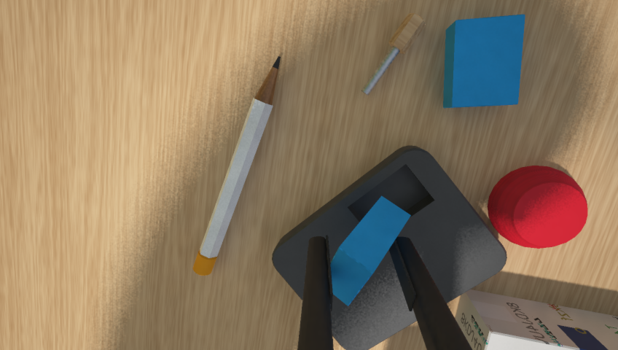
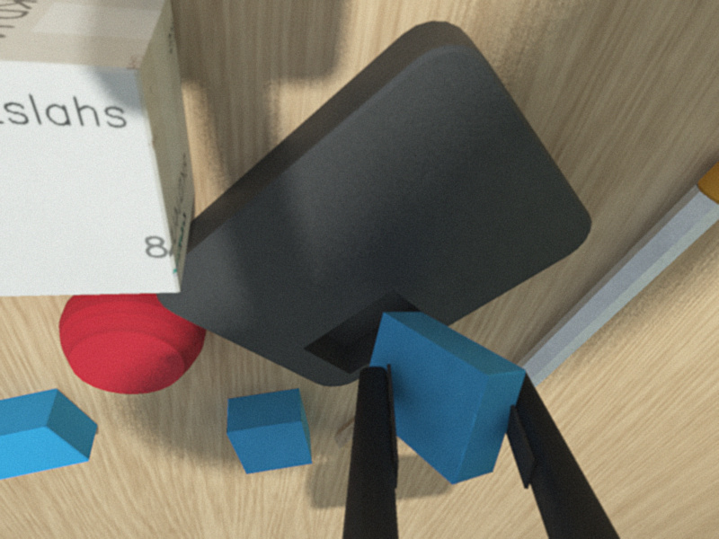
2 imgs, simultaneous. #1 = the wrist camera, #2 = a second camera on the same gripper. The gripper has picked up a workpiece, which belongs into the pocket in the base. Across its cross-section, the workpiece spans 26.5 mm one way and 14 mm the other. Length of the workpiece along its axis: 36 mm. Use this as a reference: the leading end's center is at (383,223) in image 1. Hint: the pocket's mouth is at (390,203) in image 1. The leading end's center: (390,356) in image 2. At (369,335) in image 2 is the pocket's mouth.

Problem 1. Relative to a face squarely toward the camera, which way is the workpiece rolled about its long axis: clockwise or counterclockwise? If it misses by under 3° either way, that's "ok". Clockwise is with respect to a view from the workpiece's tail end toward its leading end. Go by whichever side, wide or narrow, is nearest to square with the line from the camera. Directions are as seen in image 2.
counterclockwise
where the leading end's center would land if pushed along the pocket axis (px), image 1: (381,215)
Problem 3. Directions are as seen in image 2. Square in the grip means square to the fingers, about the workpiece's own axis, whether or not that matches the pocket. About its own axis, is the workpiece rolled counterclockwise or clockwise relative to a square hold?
clockwise
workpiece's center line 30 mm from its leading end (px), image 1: (350,268)
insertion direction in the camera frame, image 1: [0.14, -0.19, 0.97]
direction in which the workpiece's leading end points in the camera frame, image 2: [-0.58, -0.30, 0.76]
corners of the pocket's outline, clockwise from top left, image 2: (302,348), (393,289), (436,322), (349,374)
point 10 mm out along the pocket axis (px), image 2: (375,363)
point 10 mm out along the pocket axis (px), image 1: (392,210)
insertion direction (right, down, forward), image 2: [-0.14, -0.70, 0.70]
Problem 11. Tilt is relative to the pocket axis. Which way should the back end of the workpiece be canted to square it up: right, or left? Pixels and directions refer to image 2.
It should be canted left.
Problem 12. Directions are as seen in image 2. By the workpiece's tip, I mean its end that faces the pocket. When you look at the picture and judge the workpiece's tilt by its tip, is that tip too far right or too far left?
The tip is too far left.
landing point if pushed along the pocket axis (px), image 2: (382,321)
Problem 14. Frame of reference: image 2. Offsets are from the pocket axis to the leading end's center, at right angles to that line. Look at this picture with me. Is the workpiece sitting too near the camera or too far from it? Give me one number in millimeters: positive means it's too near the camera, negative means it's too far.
+5.2 mm
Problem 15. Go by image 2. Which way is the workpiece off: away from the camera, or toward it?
toward
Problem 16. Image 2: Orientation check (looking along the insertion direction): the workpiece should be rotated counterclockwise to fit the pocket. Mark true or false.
False
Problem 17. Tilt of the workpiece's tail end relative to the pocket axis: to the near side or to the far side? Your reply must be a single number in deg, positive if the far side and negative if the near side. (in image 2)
-17
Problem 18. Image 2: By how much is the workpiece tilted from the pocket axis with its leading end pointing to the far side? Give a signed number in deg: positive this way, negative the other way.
17
